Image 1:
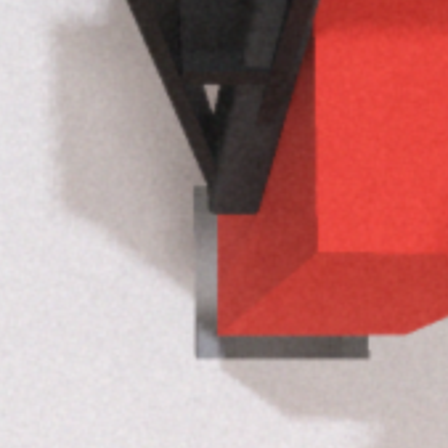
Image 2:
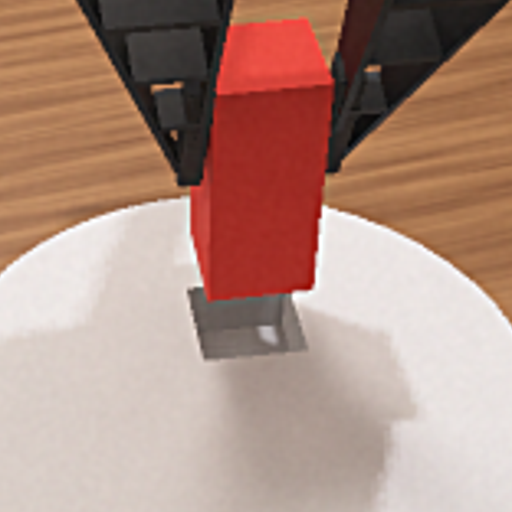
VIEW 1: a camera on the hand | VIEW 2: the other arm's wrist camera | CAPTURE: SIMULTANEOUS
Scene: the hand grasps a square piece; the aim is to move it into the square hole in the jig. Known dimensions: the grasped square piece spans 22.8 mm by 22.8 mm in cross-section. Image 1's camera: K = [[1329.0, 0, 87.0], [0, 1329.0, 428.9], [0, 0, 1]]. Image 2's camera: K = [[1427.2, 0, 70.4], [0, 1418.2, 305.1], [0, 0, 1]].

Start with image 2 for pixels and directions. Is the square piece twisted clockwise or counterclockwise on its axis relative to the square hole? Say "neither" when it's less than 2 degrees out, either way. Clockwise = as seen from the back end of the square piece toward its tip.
neither
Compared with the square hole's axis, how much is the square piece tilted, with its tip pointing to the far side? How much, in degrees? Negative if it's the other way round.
0
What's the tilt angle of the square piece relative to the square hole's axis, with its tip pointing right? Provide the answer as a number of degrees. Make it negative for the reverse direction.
1
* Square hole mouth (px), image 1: (281, 272)
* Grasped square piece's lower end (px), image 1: (310, 242)
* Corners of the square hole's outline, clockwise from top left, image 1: (193, 185), (365, 186), (369, 359), (195, 359)
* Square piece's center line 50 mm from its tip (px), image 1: (440, 126)
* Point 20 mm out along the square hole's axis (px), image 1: (313, 242)
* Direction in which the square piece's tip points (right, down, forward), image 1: [-0.05, 0.06, 1.00]
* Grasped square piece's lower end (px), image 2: (250, 260)
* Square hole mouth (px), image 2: (246, 318)
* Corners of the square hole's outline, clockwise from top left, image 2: (186, 288), (286, 278), (308, 350), (203, 361)
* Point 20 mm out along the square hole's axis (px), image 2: (250, 254)
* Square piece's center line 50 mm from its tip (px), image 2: (260, 70)
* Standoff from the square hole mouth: 18 mm
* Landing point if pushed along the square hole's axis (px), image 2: (246, 319)
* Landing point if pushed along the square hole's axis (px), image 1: (281, 270)
